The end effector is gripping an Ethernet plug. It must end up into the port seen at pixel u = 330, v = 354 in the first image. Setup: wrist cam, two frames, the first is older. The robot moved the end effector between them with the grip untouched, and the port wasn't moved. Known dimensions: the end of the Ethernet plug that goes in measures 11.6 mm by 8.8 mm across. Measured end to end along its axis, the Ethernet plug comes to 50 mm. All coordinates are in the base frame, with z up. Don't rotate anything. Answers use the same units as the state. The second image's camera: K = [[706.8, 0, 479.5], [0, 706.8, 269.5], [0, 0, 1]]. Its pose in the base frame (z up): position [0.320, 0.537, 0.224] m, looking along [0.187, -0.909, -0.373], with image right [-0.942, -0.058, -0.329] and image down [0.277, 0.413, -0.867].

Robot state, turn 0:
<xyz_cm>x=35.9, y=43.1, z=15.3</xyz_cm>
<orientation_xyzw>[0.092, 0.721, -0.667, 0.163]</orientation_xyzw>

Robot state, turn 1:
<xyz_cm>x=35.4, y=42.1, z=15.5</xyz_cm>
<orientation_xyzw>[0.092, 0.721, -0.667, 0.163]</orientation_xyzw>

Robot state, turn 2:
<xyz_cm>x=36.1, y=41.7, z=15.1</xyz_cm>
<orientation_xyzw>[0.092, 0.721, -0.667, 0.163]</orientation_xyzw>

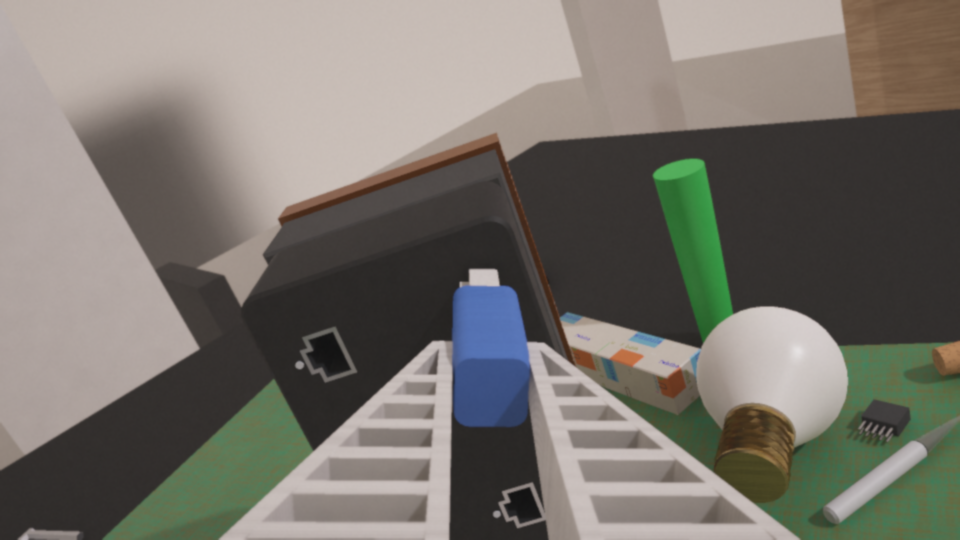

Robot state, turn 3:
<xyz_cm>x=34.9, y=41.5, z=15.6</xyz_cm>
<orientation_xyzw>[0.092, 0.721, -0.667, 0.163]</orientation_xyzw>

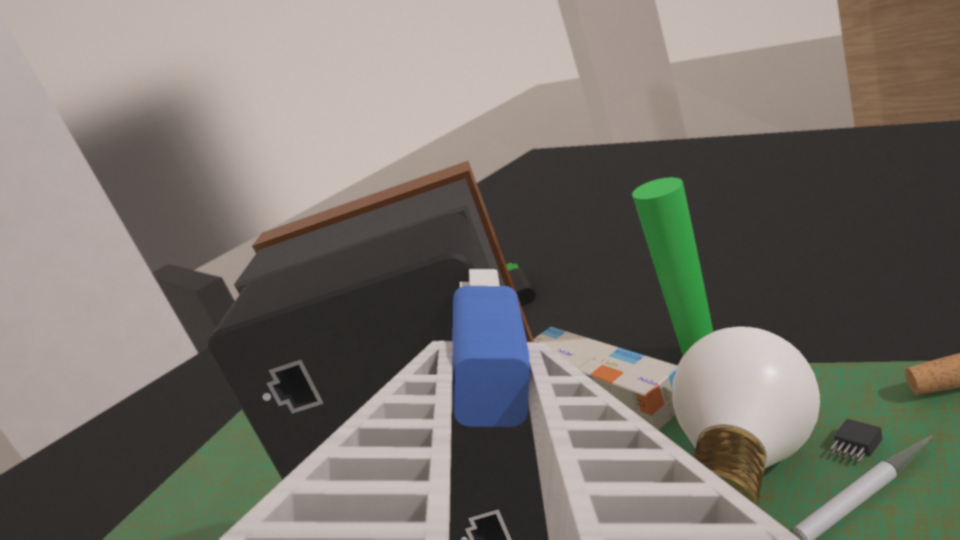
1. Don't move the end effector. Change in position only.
x=0.0, y=0.0, z=0.0
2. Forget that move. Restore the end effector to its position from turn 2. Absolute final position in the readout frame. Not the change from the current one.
x=36.1, y=41.7, z=15.1
